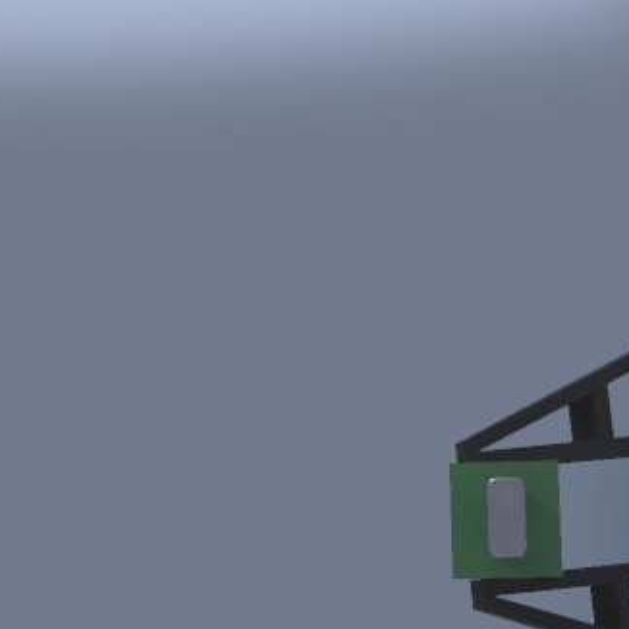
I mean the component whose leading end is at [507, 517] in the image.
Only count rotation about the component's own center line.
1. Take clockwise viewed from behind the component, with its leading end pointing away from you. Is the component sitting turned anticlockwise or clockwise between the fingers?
Anticlockwise
